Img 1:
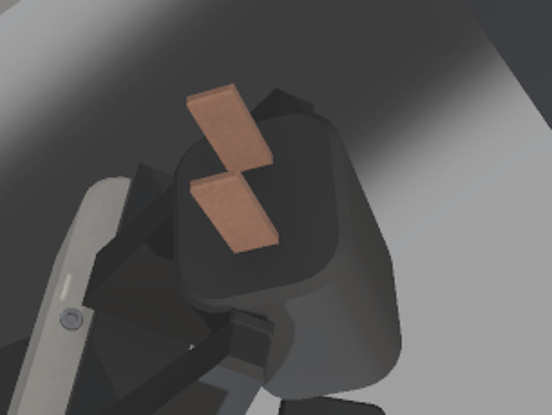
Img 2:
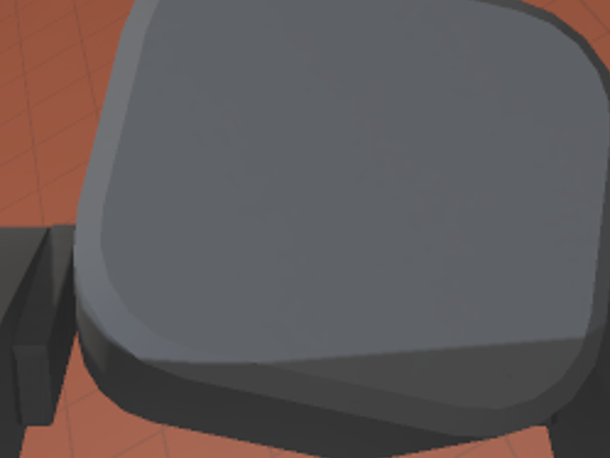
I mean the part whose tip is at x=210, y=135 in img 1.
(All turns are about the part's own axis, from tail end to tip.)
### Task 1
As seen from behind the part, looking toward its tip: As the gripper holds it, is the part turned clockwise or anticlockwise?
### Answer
Clockwise
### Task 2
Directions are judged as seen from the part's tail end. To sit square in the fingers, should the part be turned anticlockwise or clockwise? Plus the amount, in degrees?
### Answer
Anticlockwise, 11°
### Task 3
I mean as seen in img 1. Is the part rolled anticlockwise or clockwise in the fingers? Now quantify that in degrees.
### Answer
Anticlockwise, 11°
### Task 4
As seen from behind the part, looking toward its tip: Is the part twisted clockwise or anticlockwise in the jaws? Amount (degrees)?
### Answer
Clockwise, 11°
